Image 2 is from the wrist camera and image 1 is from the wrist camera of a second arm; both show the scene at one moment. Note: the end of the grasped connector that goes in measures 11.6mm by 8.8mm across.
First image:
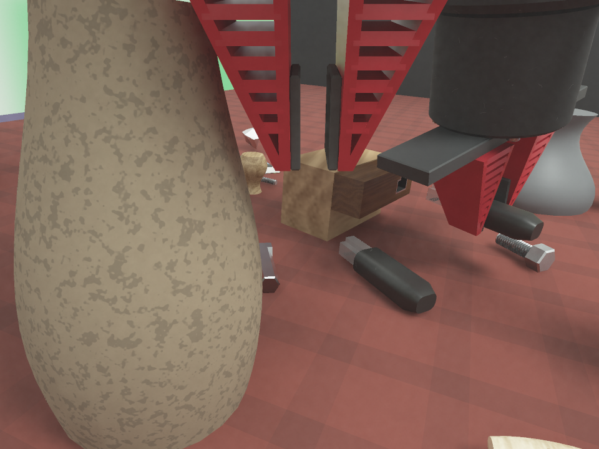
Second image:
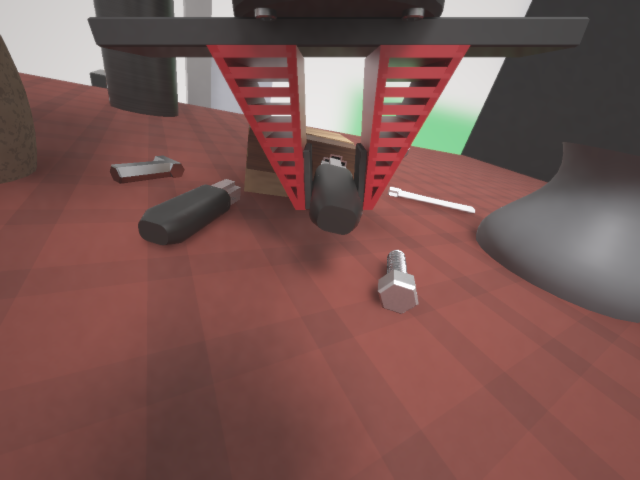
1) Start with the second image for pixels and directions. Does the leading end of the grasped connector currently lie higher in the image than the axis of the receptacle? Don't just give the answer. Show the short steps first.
Tip at [332, 170], receptacle at [333, 167]
Gap along the axis ≈ 21.6 mm
Pushed straight in, it lands at [322, 159]
Its miss has a component of 8.5 px toward the top of the picture
Scale that way ≈ 1.85 px/mm
Offset = 8.5 / 1.85 = 4.6 mm
Answer: Yes
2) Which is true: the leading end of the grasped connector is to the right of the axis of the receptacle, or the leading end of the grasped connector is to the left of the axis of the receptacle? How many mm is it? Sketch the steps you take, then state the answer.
Tip at [332, 170], receptacle at [333, 167]
Gap along the axis ≈ 21.6 mm
Pushed straight in, it lands at [322, 159]
Its miss has a component of 11.3 px to the left
Scale that way ≈ 1.78 px/mm
Offset = 11.3 / 1.78 = 6.3 mm
Answer: Left, 6.3 mm
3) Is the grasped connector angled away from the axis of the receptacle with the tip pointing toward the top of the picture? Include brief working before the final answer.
Tip at [332, 170]
50 mm back along its center line: [335, 212]
If it were straight, that would be at [369, 216]
The difference has a component of 4.7 px toward the top of the picture
At about 2.95 px/mm, that's 4.7 / 2.95 = 1.6 mm
Its back end leans asin(1.6 / 50) = 2° that way, so its tip points toward the bottom of the picture
Answer: No
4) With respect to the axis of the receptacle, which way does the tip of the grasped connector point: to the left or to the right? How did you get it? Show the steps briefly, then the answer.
Tip at [332, 170]
50 mm back along its center line: [335, 212]
If it were straight, that would be at [369, 216]
The difference has a component of 33.2 px to the left
At about 3.12 px/mm, that's 33.2 / 3.12 = 10.6 mm
Its back end leans asin(10.6 / 50) = 12° that way, so its tip points to the right
Answer: Right
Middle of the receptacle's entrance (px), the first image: [401, 184]
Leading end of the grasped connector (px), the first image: [433, 192]
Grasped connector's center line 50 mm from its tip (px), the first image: [525, 226]
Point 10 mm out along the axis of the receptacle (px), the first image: [417, 189]
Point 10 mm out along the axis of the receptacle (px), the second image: [338, 172]
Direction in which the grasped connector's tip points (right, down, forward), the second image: [0.00, -0.50, 0.86]
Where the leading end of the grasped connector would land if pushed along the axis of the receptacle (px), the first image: [397, 182]
